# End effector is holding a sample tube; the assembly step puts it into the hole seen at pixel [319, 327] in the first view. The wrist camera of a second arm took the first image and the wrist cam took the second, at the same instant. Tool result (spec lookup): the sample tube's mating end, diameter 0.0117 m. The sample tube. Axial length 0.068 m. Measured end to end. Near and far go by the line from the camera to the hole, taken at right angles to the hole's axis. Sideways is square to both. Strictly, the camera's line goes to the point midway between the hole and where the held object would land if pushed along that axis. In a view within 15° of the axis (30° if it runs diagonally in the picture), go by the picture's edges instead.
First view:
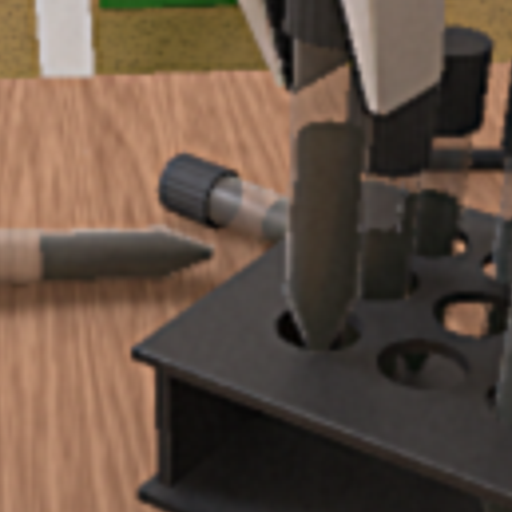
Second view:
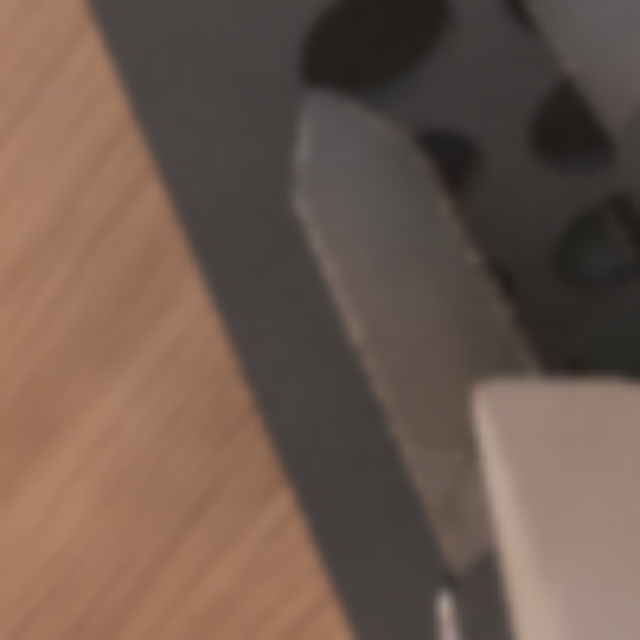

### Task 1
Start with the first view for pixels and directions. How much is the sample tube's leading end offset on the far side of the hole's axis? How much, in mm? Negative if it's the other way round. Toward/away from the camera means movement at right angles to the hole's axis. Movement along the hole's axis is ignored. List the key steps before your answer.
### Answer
The first view: tip at (318, 350), hole at (319, 327)
The second view: tip at (320, 101), hole at (378, 46)
Let g be the gap along the axis, d the offset away from the first view's camera, and s the offset to the right in the first view
s ≈ -0.1 mm
In the first view it looks -3.8 mm out along the axis: 0.85 g + 0.52 d = -3.8
In the second view it looks -7.0 mm across the axis (right is positive): 0.94 d + 0.34 s = -7.0
Solving: g = 0.1 mm, d = -7.4 mm
Final answer: -7.4
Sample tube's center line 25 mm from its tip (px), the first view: (326, 212)
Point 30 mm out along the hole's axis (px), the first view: (329, 161)
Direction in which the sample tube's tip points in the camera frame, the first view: [-0.02, 0.79, 0.62]
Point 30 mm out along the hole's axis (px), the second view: (503, 278)
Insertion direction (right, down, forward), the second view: [-0.22, -0.67, 0.71]
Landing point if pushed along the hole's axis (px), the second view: (320, 100)
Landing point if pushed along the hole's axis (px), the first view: (317, 350)
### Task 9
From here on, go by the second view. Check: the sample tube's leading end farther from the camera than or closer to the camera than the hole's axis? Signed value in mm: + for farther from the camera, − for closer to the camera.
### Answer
+2.7
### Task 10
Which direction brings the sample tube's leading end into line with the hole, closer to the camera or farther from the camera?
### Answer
Closer
